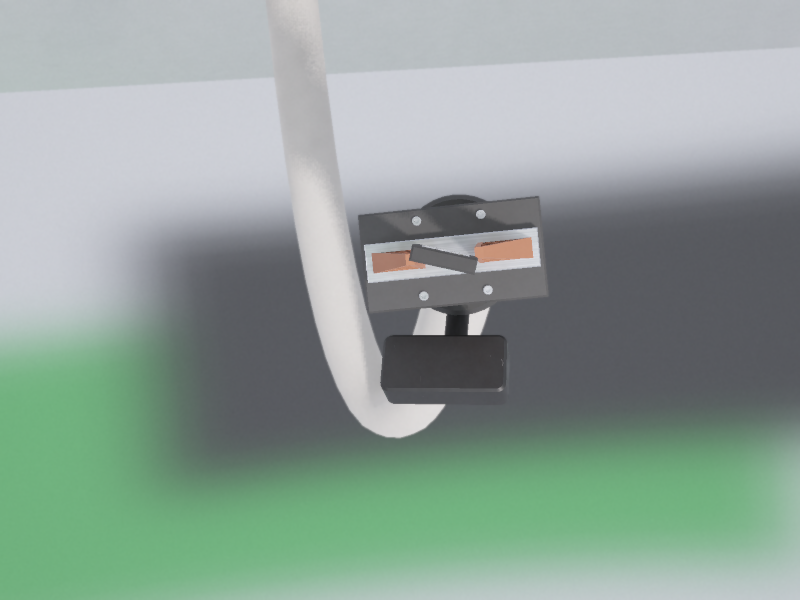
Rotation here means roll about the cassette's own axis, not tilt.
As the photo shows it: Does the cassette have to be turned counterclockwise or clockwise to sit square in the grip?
Counterclockwise

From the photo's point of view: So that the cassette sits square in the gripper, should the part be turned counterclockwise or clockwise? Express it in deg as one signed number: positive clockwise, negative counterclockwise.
-18.0
